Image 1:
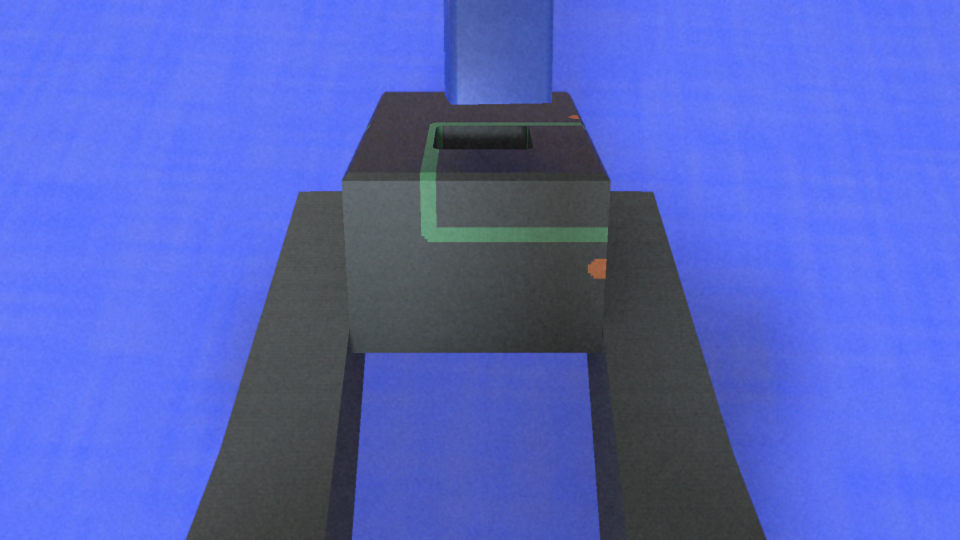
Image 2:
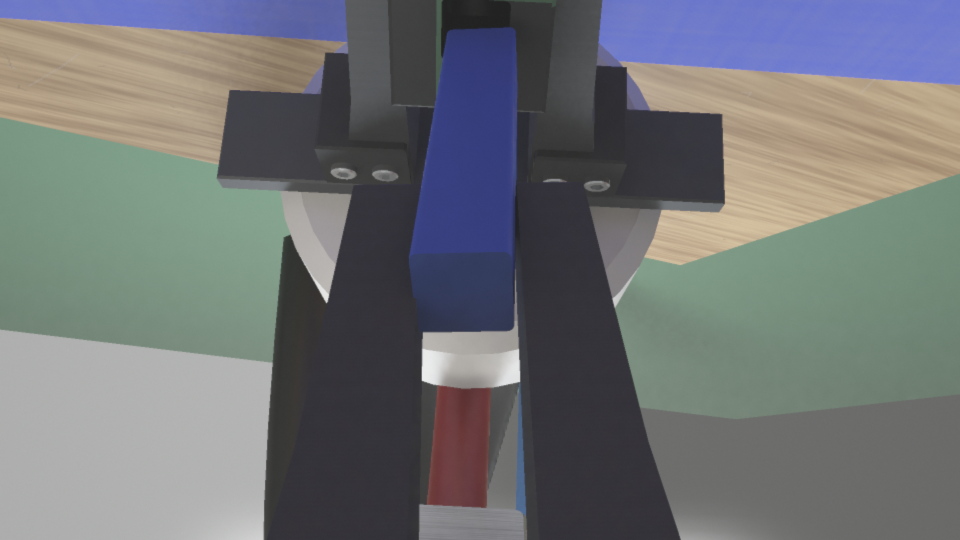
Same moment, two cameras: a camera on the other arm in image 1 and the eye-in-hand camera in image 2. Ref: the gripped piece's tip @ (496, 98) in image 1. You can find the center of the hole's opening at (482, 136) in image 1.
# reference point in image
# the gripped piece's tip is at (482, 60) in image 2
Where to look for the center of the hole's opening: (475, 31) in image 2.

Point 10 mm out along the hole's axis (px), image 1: (483, 31)
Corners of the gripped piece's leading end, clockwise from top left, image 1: (444, 94), (537, 92), (553, 103), (450, 104)
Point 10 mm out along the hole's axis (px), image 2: (472, 68)
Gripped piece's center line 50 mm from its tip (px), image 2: (463, 286)
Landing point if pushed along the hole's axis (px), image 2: (483, 45)
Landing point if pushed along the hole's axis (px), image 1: (496, 142)
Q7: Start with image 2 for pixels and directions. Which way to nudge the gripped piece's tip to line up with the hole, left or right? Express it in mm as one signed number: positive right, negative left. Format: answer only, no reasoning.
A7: -1
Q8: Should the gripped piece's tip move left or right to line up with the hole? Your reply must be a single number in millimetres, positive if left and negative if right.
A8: 1
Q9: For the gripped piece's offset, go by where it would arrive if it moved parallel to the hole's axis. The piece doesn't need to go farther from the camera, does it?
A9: No, it doesn't.
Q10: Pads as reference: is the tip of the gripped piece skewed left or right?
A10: Right
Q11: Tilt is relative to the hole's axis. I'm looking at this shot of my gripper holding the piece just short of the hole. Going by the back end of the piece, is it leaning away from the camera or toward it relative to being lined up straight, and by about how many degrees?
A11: Toward the camera, 6°
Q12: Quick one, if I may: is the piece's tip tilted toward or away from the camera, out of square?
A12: Away
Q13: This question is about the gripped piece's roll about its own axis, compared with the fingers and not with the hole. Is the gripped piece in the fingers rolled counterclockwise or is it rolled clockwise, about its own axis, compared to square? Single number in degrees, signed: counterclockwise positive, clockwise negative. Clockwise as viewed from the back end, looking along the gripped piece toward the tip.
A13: 3
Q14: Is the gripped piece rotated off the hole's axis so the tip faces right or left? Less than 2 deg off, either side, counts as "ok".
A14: ok
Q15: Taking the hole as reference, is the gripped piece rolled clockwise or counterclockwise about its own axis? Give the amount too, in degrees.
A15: Counterclockwise, 5 deg
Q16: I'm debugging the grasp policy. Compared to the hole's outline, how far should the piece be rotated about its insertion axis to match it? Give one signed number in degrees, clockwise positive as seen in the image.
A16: 5°
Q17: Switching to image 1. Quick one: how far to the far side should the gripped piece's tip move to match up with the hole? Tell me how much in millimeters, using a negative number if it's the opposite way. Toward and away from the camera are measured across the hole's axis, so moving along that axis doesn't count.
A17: 2
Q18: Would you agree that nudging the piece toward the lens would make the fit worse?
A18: Yes
